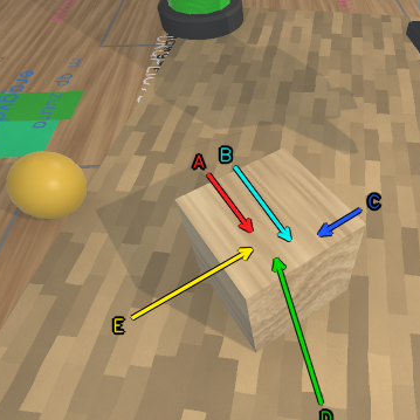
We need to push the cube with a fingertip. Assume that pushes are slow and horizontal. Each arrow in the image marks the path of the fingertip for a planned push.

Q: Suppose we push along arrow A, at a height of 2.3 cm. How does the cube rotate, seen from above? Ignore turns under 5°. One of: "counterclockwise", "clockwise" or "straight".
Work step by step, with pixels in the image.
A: The push goes from (208, 175) to (250, 230).
In the image, it goes mostly down.
The center of mass is at (270, 249). Projected to the push's height, it's at (270, 257).
The push's line passes through the center of mass.
Pushing down, through the center of mass, slides it with almost no turn.
Answer: straight
